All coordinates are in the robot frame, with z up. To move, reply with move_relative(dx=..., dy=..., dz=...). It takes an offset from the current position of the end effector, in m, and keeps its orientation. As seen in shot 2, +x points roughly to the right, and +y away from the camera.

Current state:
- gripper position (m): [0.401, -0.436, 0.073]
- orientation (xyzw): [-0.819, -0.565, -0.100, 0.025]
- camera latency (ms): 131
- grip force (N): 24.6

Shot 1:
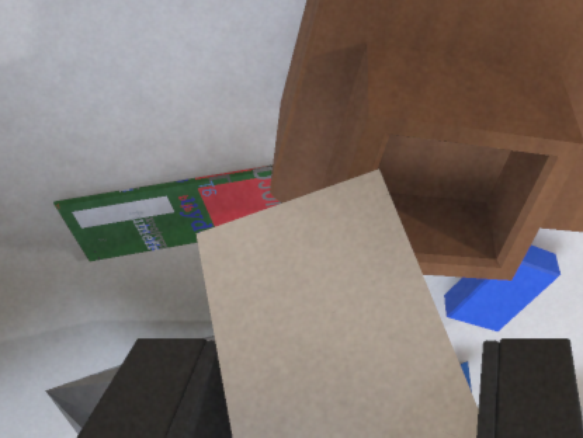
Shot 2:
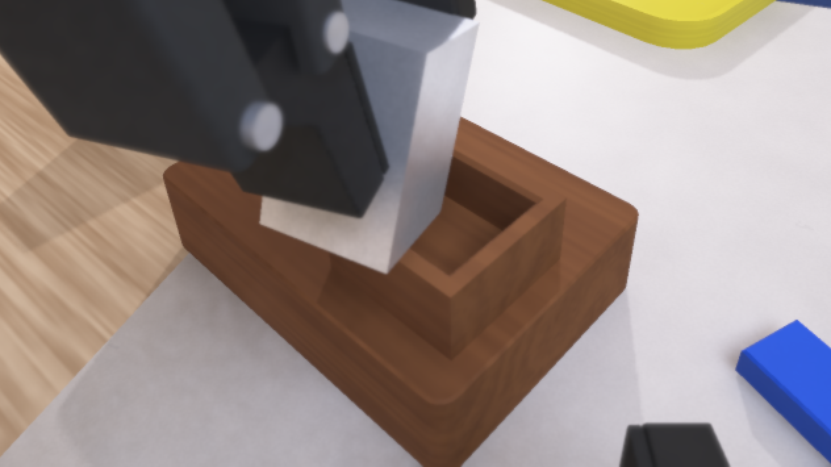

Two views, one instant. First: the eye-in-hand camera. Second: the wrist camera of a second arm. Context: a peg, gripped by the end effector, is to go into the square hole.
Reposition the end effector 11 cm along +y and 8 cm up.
move_relative(dx=0.000, dy=0.110, dz=0.080)
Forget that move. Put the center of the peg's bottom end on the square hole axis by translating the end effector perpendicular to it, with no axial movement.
move_relative(dx=0.015, dy=0.016, dz=0.000)
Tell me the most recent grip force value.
24.6 N
